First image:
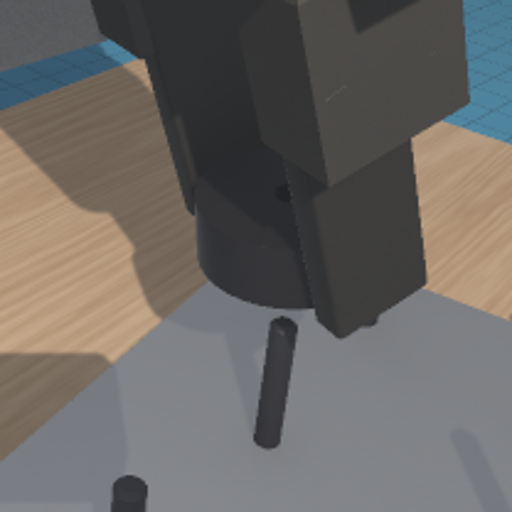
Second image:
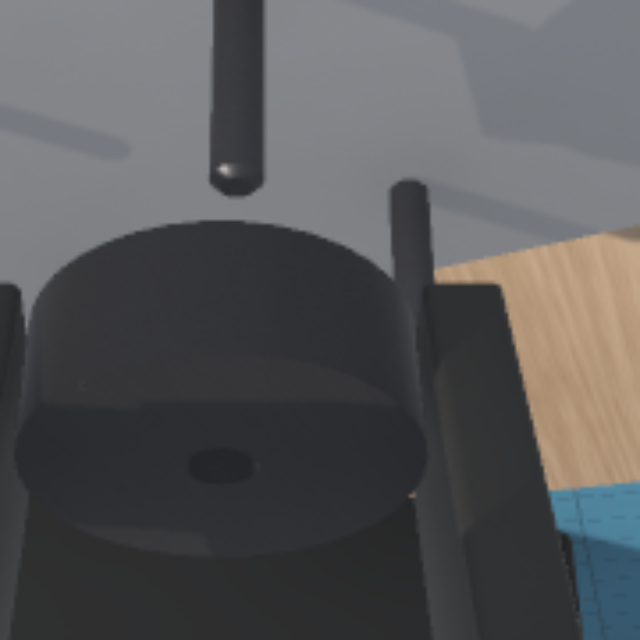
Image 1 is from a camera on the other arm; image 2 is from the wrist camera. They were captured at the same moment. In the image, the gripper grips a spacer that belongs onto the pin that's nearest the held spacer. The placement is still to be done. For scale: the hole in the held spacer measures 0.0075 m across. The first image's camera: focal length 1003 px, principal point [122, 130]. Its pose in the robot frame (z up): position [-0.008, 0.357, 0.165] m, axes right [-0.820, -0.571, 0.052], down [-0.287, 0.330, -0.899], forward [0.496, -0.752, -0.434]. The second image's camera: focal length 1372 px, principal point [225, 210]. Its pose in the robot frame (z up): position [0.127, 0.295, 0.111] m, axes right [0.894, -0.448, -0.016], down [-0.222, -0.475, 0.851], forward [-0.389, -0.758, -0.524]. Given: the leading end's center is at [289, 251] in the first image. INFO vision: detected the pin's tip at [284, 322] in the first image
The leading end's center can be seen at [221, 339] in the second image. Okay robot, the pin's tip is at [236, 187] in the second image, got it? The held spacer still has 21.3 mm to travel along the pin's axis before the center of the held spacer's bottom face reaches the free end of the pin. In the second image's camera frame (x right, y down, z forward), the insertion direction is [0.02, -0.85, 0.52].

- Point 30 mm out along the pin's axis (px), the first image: [301, 212]
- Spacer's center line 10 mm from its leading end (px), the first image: [290, 214]
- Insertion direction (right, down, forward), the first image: [-0.05, 0.90, 0.43]
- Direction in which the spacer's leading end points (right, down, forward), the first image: [0.07, 0.88, 0.48]
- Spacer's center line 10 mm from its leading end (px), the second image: [221, 419]
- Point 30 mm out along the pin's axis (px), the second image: [233, 423]
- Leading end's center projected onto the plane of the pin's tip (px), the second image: [224, 174]
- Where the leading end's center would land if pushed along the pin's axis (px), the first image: [278, 328]
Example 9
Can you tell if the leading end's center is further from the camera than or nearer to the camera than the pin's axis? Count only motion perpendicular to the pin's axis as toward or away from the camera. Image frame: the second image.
Nearer
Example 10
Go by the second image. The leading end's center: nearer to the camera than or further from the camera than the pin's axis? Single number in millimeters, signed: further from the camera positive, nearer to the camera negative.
-2.8
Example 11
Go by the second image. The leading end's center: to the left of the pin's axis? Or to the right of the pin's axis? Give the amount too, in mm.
1.4 mm left
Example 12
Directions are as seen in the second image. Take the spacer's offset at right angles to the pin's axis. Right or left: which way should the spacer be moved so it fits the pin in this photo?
right
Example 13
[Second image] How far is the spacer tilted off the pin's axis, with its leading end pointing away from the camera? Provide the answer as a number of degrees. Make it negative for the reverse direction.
7.7
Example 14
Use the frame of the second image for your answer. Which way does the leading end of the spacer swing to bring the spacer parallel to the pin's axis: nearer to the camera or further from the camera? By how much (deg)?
7.7 deg nearer
